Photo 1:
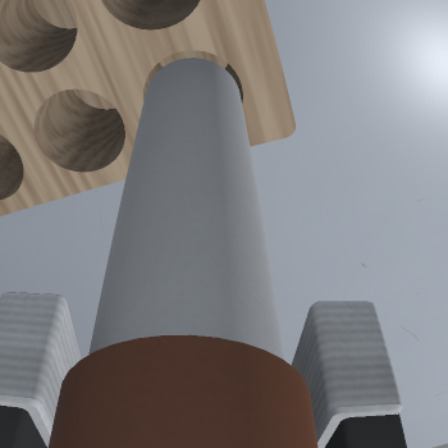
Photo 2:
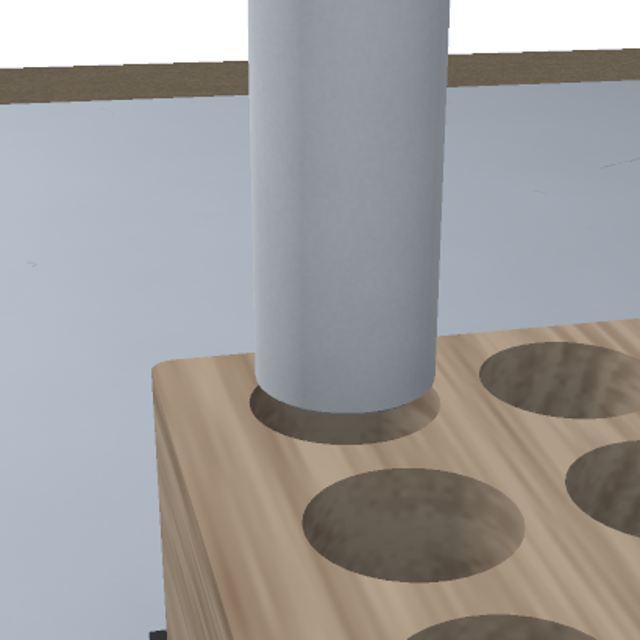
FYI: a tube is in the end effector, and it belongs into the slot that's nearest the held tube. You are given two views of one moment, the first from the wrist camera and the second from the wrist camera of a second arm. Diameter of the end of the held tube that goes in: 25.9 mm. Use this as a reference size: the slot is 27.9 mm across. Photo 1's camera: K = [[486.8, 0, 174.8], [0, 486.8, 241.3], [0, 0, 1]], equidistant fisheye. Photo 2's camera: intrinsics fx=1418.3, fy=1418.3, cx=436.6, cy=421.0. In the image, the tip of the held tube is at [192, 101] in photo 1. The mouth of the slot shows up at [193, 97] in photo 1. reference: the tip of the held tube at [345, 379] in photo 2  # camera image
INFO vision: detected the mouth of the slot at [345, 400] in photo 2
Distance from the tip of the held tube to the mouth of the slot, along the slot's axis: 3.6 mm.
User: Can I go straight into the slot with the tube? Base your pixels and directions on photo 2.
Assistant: Yes. It's lined up and straight, so slide it straight in.
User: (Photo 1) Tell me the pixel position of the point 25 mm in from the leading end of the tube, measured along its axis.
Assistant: [192, 144]
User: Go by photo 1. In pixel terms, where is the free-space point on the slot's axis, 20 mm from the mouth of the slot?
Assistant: [192, 129]
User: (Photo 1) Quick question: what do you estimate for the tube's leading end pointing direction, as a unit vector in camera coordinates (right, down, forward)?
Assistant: [0.04, -0.64, 0.77]
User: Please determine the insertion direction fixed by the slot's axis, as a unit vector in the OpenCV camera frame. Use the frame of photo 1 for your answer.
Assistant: [0.04, -0.64, 0.77]
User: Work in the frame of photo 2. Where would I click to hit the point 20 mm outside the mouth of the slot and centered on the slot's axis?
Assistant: [346, 272]
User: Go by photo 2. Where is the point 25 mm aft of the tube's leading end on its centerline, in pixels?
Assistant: [347, 214]
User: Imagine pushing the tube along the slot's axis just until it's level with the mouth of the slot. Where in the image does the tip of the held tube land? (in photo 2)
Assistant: [345, 402]
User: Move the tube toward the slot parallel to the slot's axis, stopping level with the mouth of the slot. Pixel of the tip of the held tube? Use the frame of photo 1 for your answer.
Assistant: [193, 96]
